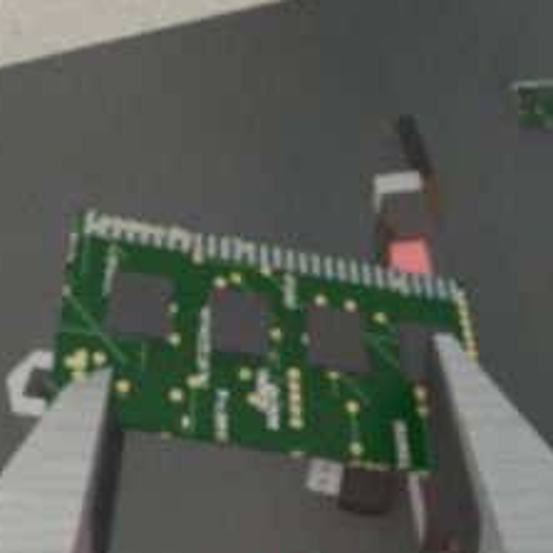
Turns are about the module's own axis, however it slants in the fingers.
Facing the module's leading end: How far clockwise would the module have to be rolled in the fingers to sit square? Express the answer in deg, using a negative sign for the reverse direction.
17

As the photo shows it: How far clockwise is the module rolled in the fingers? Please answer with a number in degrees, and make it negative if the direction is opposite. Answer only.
17

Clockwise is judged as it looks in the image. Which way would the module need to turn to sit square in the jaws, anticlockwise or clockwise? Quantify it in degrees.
anticlockwise, 17 degrees

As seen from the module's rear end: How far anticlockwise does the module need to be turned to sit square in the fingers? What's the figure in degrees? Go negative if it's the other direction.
17

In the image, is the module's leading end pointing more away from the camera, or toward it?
away
